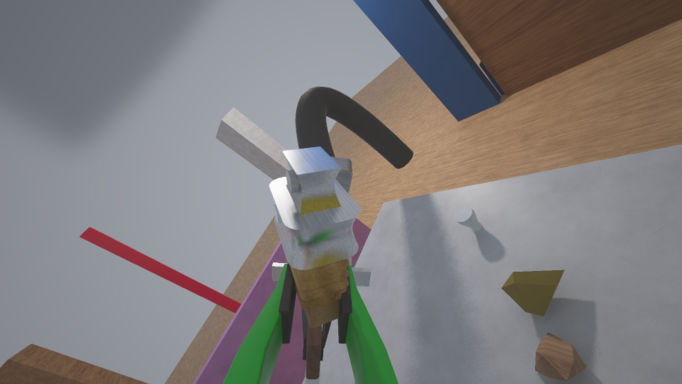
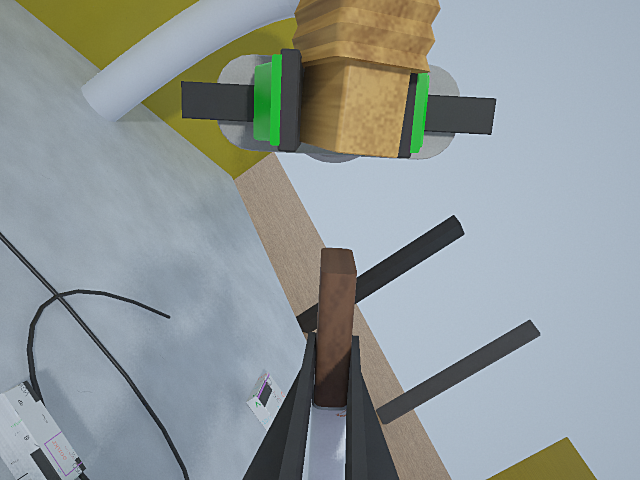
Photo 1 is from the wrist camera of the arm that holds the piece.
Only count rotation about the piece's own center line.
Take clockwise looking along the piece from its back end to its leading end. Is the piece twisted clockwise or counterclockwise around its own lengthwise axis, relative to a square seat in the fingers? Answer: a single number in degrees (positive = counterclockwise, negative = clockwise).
+20
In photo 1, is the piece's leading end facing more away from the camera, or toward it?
Away
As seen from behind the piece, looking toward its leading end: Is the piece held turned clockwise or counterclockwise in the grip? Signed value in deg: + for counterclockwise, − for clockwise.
+20
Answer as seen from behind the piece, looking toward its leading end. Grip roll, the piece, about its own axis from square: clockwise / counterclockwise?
Counterclockwise
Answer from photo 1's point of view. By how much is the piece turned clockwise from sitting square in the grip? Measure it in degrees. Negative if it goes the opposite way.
-20
